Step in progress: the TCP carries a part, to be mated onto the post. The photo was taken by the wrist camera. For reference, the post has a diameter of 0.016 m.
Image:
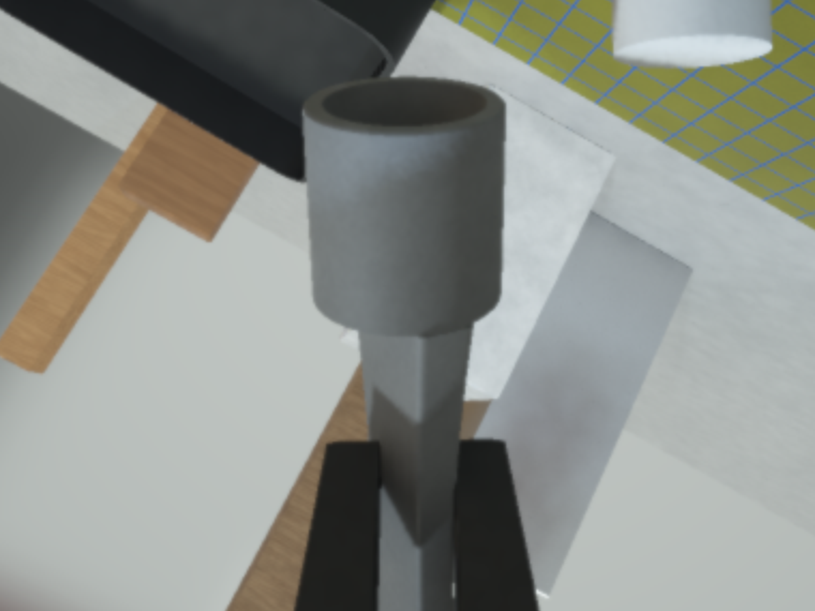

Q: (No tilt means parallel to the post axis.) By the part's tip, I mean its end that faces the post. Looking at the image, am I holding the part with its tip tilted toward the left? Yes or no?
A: No
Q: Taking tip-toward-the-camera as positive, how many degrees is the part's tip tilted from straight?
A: 25.3 degrees
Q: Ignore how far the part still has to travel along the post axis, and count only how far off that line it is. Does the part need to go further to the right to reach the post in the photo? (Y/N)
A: Y
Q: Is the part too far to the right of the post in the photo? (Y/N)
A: N
